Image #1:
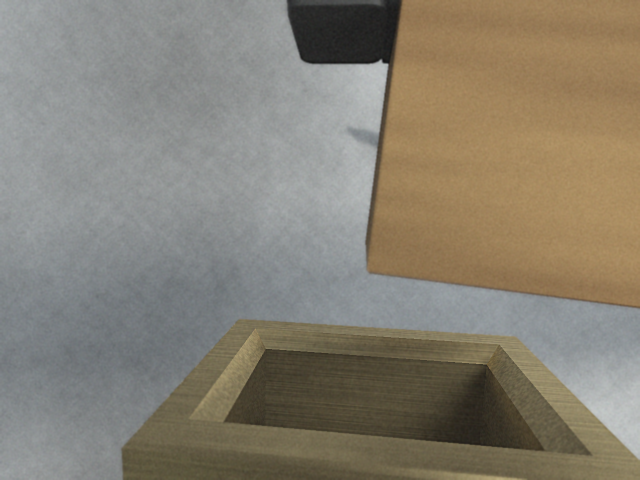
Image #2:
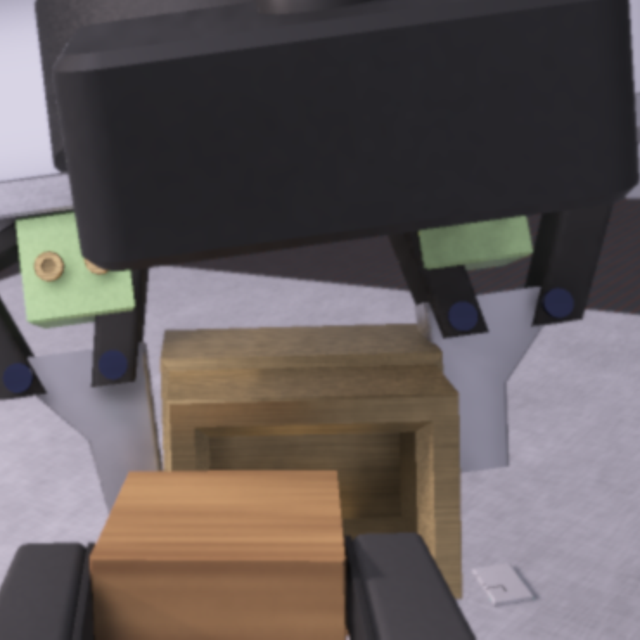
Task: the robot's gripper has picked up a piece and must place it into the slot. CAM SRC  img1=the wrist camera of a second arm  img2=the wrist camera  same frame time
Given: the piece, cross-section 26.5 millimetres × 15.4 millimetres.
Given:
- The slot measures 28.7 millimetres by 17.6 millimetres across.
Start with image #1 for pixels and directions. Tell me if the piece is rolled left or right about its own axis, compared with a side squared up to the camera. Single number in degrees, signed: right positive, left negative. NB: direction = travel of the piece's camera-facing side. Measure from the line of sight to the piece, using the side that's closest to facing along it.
20
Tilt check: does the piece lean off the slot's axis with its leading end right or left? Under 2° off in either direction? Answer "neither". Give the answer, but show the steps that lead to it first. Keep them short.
Leading end at (499,272)
20 mm back along its center line: (539,59)
If it were straight, that would be at (519,59)
The difference has a component of 20.3 px right
At about 12.18 px/mm, that's 20.3 / 12.18 = 1.7 mm
Its back end leans asin(1.7 / 20) = 5° that way, so its leading end points left
=> Left
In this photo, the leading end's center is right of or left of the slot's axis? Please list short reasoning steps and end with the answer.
Leading end at (499,272), slot at (376,373)
Gap along the axis ≈ 12.0 mm
Pushed straight in, it lands at (488,386)
Its miss has a component of 113.2 px right
Scale that way ≈ 9.91 px/mm
Offset = 113.2 / 9.91 = 11.4 mm
=> Right
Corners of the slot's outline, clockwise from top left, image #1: (266,334), (488,349), (554,437), (219,408)
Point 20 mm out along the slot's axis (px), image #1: (385,188)
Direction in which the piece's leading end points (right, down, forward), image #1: [-0.11, 0.98, 0.17]
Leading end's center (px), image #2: (234,529)
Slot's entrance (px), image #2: (315,501)
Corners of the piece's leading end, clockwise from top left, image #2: (129,470), (336,470), (340,588), (134,587)
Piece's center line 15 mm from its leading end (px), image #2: (226,576)
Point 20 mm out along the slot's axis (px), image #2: (330,558)
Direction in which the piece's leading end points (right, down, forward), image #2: [0.10, -0.06, 0.99]
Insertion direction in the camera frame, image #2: [0.02, -0.07, 1.00]
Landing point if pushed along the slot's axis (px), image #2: (231,496)
